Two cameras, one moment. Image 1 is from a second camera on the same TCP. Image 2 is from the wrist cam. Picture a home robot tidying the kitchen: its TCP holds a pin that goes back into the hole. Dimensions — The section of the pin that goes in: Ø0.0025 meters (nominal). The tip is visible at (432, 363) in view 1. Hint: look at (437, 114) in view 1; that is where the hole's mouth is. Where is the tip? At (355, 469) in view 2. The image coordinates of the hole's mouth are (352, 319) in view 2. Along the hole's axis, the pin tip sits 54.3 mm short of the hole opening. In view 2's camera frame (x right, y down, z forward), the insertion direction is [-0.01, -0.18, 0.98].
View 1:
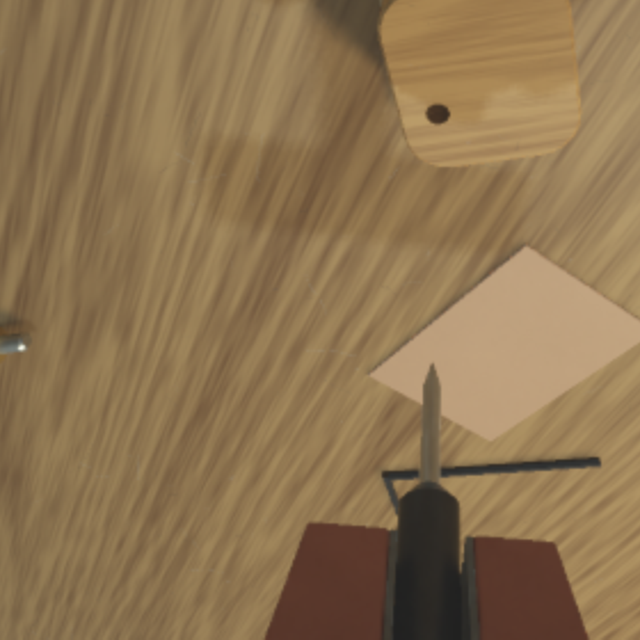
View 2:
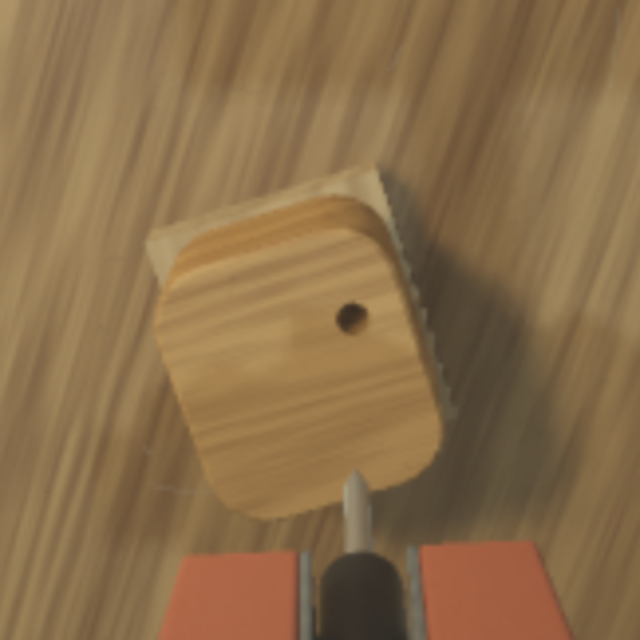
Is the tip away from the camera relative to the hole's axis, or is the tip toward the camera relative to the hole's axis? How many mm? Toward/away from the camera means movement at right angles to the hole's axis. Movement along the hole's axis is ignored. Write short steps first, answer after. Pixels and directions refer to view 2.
View 2: tip at (355, 469), hole at (352, 319)
View 1: tip at (432, 363), hole at (437, 114)
Let g be the gap along the axis, d the offset away from view 2's camera, and s the offset to the right in view 2
s ≈ -0.5 mm
In view 2 it looks 14.7 mm out along the axis: 0.39 g + 0.92 d = 14.7
In view 1 it looks 35.1 mm out along the axis: 0.54 g - 0.84 d - 0.05 s = 35.1
Solving: g = 54.1 mm, d = -7.0 mm
Answer: 7.0 mm toward

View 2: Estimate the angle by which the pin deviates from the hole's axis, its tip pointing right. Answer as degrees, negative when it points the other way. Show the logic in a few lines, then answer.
Tip at (355, 469)
20 mm back along its center line: (361, 594)
If it were straight, that would be at (361, 594)
The difference has a component of 0.0 px left
At about 11.95 px/mm, that's 0.0 / 11.95 = 0.0 mm
Its back end leans asin(0.0 / 20) = 0° that way
Answer: 0

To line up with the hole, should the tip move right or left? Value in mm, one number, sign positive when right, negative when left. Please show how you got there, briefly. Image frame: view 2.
Tip at (355, 469), hole at (352, 319)
Gap along the axis ≈ 54.3 mm
Pushed straight in, it lands at (347, 274)
Its miss has a component of 3.7 px left
Scale that way ≈ 6.85 px/mm
Offset = 3.7 / 6.85 = 0.5 mm
Answer: 0.5
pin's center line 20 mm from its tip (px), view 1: (429, 510)
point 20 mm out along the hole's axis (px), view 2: (356, 380)
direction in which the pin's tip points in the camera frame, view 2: [-0.01, -0.18, 0.98]
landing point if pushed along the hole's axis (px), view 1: (437, 142)
